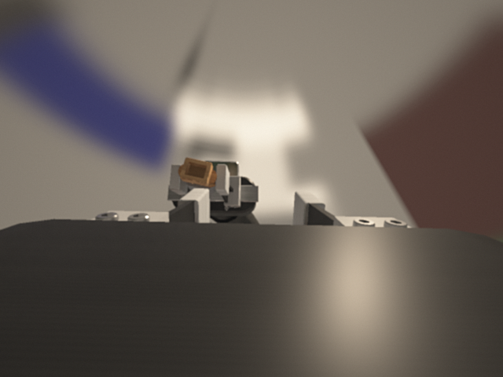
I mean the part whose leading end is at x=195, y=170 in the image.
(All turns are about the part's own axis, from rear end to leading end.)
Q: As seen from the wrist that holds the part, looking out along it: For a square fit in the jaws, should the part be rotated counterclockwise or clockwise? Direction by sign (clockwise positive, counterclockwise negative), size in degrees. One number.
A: 11
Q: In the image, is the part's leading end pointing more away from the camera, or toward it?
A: Toward
